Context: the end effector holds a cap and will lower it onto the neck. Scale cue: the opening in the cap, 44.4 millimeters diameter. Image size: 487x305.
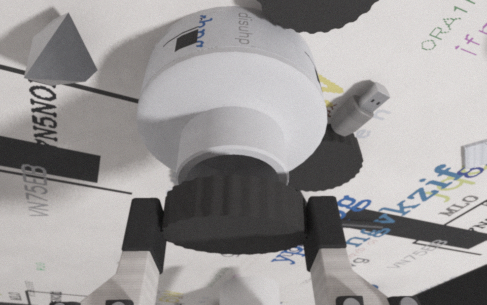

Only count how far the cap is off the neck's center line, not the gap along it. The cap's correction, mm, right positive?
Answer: -1 mm

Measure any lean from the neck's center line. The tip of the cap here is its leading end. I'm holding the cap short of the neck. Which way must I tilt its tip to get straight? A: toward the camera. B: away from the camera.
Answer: B

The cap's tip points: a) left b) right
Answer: b

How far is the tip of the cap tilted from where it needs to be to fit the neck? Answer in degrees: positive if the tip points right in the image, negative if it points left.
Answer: +2°

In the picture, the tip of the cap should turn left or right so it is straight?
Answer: left

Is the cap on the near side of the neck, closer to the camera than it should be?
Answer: Yes
